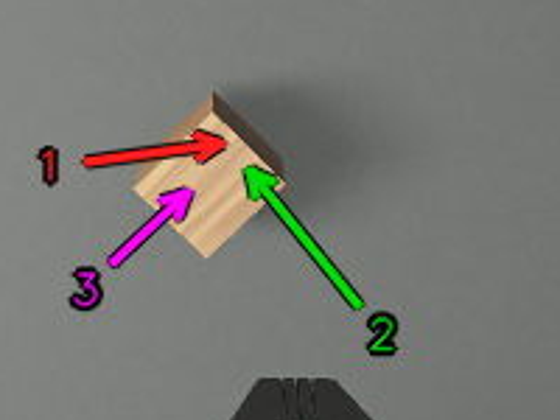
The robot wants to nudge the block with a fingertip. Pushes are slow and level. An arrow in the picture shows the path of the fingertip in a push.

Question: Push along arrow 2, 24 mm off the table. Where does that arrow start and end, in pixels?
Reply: From (358, 305) to (250, 171)

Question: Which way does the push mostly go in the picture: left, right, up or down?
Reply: up

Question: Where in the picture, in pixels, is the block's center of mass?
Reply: (210, 172)

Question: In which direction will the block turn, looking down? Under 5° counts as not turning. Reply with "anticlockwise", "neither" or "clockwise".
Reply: anticlockwise
